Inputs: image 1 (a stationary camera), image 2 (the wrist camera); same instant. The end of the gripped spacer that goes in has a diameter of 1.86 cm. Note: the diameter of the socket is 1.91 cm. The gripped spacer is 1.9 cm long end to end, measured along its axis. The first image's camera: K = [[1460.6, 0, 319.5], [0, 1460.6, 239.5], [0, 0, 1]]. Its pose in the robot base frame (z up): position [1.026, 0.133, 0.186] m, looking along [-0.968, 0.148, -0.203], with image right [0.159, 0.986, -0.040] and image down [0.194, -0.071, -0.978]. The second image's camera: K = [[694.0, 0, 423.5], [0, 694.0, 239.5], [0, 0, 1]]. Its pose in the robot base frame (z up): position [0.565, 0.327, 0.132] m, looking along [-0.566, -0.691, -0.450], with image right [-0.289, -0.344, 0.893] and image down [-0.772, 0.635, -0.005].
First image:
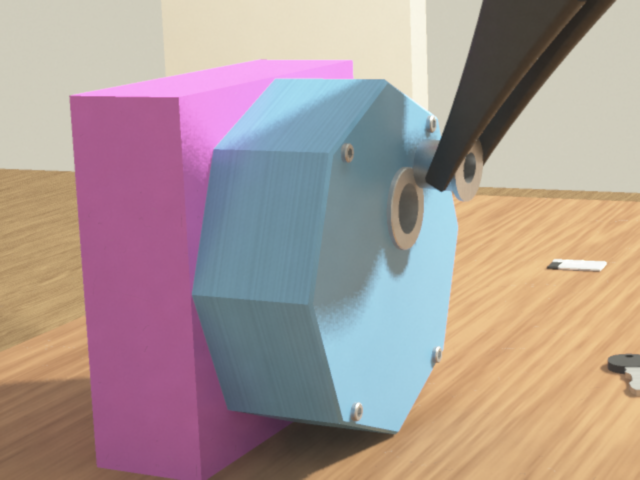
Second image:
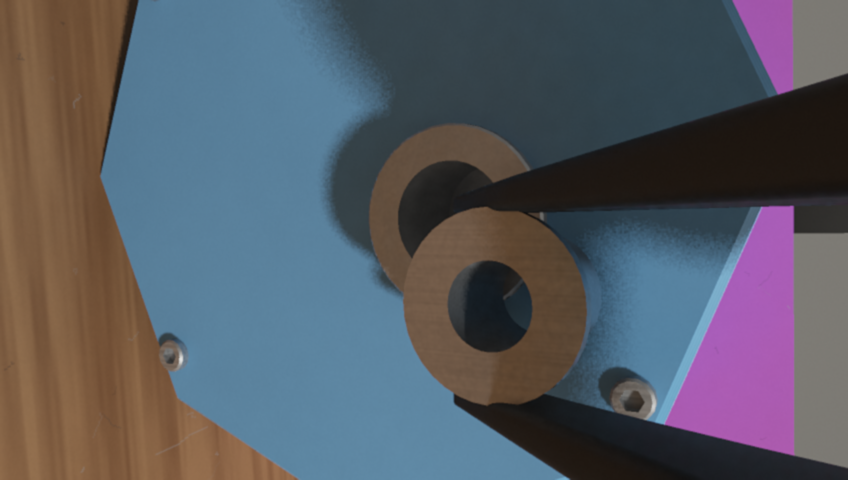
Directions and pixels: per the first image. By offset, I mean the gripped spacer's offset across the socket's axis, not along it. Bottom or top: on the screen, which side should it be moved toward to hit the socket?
bottom
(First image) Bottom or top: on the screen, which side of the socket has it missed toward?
top
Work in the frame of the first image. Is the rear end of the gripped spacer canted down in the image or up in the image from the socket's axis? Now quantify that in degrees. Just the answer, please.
Down, 3°
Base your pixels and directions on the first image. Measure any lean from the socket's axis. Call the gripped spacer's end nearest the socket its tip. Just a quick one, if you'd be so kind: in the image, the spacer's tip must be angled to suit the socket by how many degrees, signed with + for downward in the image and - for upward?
+3°
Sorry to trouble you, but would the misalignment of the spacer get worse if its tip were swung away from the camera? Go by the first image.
Yes
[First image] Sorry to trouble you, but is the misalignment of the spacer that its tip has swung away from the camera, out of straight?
Yes
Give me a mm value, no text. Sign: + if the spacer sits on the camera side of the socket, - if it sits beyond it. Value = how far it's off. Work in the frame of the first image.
-8
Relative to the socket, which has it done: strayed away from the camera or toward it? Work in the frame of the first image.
away
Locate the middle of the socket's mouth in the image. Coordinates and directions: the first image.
(408, 208)
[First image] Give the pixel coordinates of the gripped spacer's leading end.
(424, 163)
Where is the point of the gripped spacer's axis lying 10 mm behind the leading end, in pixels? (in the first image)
(448, 165)
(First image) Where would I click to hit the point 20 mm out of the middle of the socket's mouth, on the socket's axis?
(458, 211)
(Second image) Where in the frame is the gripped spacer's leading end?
(539, 294)
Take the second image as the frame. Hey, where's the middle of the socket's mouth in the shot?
(449, 219)
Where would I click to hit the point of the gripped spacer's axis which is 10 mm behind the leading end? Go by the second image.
(514, 300)
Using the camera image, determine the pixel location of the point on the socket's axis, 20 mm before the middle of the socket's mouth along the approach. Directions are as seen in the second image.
(388, 225)
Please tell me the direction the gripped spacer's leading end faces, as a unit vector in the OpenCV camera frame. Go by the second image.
[0.49, -0.01, 0.87]
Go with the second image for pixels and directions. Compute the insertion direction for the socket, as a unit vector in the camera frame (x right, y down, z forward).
[0.45, -0.07, 0.89]
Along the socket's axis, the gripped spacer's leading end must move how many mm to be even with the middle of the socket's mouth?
2 mm
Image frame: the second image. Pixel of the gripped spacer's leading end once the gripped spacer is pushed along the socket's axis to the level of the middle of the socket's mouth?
(543, 292)
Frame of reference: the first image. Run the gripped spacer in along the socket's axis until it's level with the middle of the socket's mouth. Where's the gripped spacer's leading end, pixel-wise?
(419, 163)
